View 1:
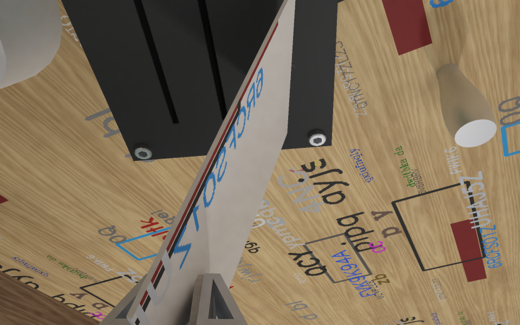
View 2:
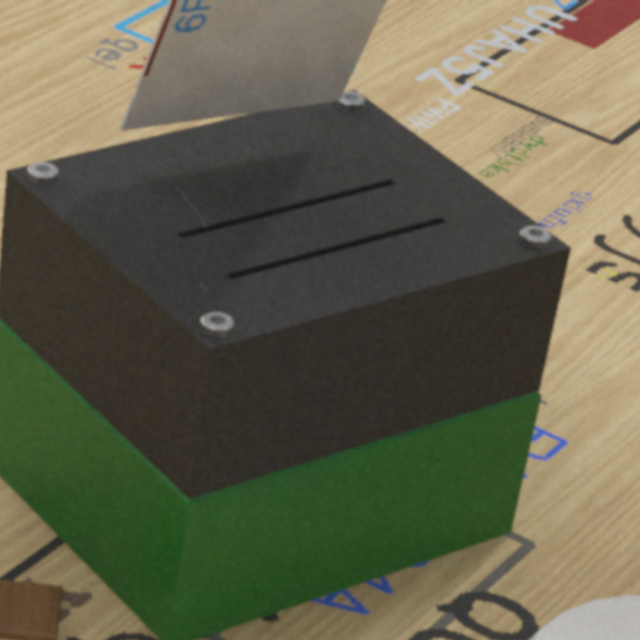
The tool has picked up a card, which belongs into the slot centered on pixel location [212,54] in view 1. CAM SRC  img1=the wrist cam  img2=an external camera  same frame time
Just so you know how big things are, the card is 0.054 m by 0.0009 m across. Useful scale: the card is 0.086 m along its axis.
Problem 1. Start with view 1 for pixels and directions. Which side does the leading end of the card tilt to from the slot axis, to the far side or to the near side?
Near side
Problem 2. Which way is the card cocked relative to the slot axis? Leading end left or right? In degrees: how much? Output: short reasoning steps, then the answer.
Leading end at (289, 69)
50 mm back along its center line: (231, 209)
If it were straight, that would be at (305, 214)
The difference has a component of 73.6 px left
At about 4.54 px/mm, that's 73.6 / 4.54 = 16.2 mm
Its tail end leans asin(16.2 / 50) = 19° that way, so its leading end points right
Final answer: Right, 19°
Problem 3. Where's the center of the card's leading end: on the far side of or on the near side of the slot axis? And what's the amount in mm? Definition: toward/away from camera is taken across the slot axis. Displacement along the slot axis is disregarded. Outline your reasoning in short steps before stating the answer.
View 1: leading end at (289, 69), slot at (212, 54)
View 2: leading end at (231, 114), slot at (289, 207)
Let g be the gap along the axis, d the offset away from view 1's camera, and s the offset to the right in view 1
s ≈ 22.8 mm
In view 1 it looks 2.0 mm out along the axis: 0.6 g + 0.8 d - 0.11 s = 2.0
In view 2 it looks 17.6 mm out along the axis: 0.87 g + 0.28 d + 0.4 s = 17.6
Solving: g = 10.5 mm, d = -2.2 mm
Final answer: Near side, 2.2 mm
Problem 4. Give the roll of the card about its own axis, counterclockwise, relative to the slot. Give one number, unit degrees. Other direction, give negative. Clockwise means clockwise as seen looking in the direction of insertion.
-5
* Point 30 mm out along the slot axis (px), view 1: (207, 124)
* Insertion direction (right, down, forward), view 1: [-0.03, -0.76, 0.65]
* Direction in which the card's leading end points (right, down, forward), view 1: [0.30, -0.75, 0.59]
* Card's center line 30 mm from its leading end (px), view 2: (276, 10)
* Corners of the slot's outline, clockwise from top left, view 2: (178, 232), (389, 179), (395, 183), (184, 237)
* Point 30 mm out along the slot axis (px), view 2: (308, 77)
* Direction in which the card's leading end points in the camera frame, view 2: [-0.27, 0.57, 0.78]
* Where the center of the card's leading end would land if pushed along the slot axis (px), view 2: (225, 158)
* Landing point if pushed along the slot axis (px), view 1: (287, 47)
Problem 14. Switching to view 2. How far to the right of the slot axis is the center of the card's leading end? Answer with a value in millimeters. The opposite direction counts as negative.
-14.6
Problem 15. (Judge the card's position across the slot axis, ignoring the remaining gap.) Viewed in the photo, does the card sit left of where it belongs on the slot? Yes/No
Yes
